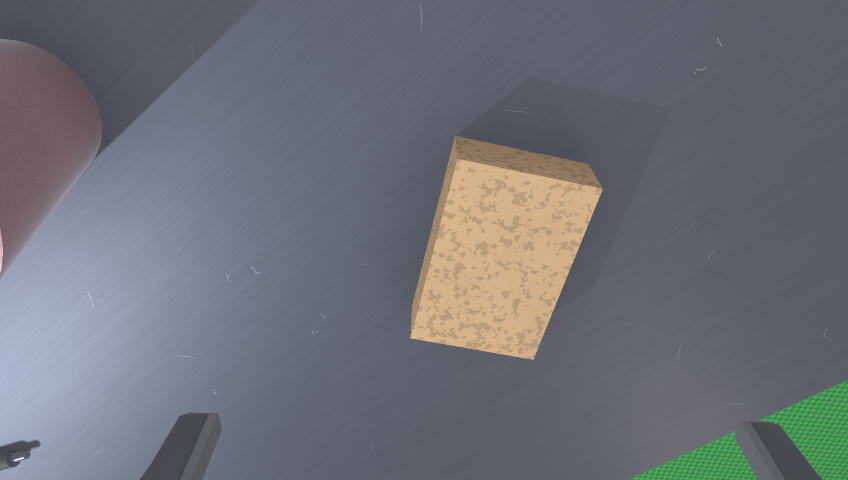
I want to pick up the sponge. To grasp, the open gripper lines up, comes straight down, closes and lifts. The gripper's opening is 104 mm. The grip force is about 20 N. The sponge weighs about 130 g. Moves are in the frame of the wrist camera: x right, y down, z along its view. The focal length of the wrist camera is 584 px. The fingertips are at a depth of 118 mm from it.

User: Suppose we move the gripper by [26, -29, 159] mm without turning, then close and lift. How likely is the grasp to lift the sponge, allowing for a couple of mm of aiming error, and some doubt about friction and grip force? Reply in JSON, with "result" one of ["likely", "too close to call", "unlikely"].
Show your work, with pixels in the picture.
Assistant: Open fingertips: [392, 255] and [612, 259]
Their height above the table: 17 mm
Way in: clear.
The fingers overlap it by 10 mm from their tips.
Width at the pads: 64 mm
Once gripped, the pads press on it about 10° from head-on.
Weight: about 130 g
Center of mass: [496, 253], 0 mm horizontally from the middle of where it's gripped
The pads can hold that.
Answer: {"result": "likely"}

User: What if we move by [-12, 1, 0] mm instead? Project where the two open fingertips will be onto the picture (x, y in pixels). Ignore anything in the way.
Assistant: [160, 423] and [675, 431]

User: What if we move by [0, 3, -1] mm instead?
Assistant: [219, 436] and [738, 444]

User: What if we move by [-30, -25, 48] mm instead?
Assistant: [173, 280] and [538, 285]
